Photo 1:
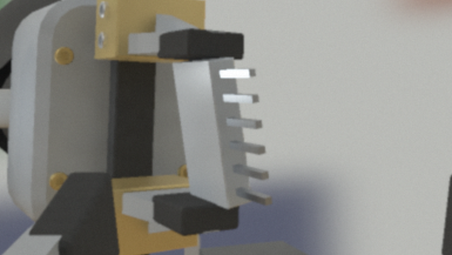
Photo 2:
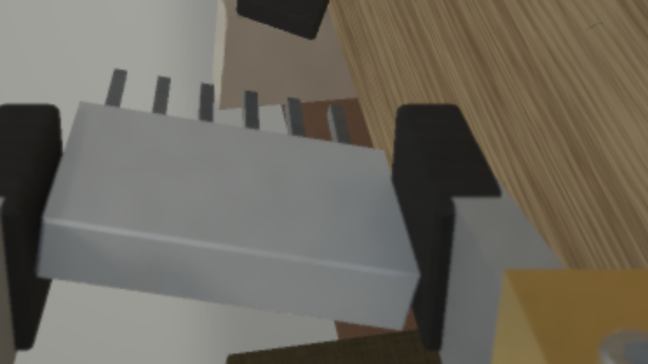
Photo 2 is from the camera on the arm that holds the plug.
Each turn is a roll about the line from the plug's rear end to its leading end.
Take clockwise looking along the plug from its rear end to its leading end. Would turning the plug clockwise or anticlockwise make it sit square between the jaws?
anticlockwise

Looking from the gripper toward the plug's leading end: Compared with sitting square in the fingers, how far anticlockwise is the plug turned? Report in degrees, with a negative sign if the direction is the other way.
-11
